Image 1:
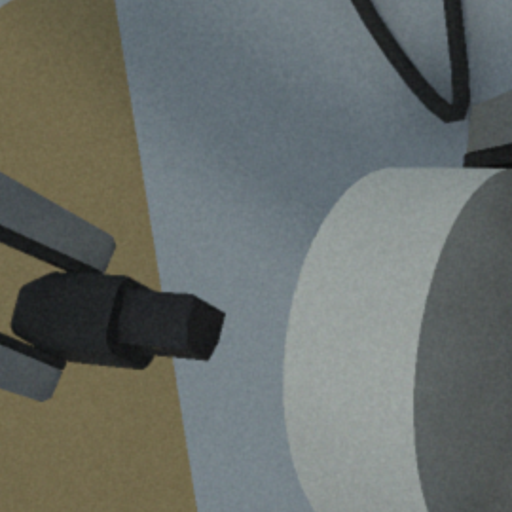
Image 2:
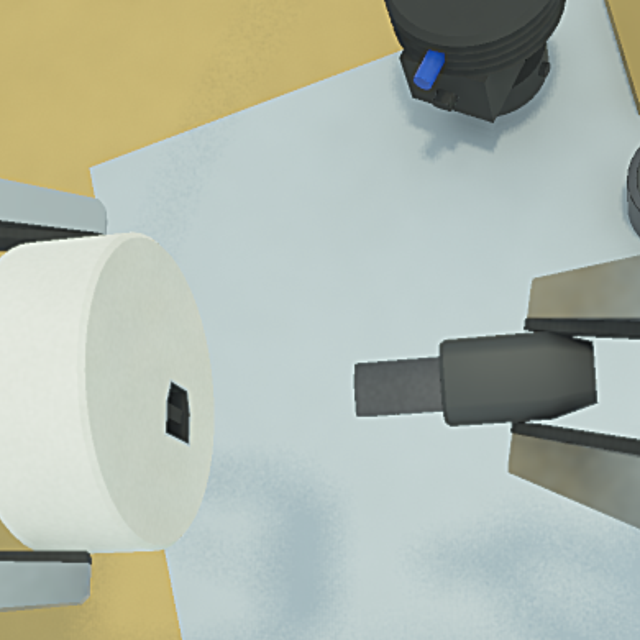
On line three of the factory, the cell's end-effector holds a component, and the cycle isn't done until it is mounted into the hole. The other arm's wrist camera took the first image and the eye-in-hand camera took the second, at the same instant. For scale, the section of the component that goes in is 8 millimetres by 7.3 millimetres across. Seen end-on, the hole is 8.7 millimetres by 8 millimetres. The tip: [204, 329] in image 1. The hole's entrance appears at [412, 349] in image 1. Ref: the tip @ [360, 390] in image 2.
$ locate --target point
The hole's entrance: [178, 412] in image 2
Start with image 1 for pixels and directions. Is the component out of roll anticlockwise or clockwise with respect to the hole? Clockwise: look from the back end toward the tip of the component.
Anticlockwise

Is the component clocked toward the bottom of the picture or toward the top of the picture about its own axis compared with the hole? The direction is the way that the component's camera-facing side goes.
Up

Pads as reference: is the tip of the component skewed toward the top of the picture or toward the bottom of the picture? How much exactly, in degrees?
Up, 11°

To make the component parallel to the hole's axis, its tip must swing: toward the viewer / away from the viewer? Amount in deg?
0°

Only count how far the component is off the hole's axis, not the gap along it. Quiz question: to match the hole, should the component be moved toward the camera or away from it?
Away from it

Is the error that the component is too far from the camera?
No
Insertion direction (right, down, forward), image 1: [0.83, 0.11, -0.55]
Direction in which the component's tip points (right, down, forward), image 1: [0.83, 0.11, -0.55]
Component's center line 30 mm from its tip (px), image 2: [581, 373]
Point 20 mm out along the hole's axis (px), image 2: [308, 403]
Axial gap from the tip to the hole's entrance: 29 mm
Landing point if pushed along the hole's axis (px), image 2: [164, 404]
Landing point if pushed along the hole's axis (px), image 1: [392, 346]
